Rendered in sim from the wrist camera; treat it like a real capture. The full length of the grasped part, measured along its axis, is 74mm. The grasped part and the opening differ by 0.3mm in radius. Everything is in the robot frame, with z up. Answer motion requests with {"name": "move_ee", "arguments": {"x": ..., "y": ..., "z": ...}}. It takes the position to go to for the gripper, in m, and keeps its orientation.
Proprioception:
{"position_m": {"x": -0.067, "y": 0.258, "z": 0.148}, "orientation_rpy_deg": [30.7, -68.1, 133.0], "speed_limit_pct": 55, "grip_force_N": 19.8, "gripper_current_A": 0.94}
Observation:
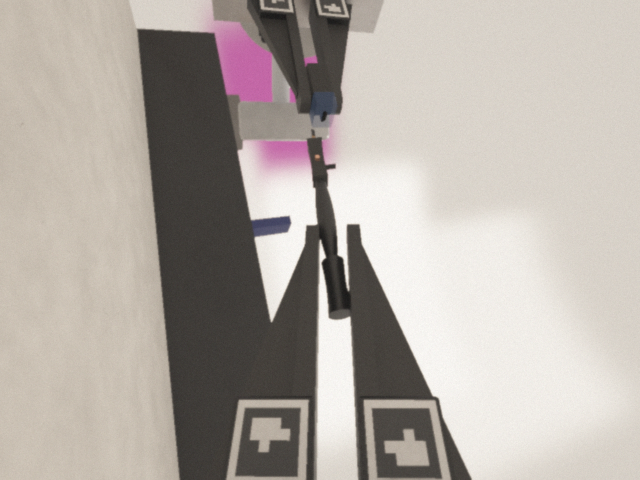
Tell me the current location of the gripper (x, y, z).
{"x": -0.067, "y": 0.258, "z": 0.148}
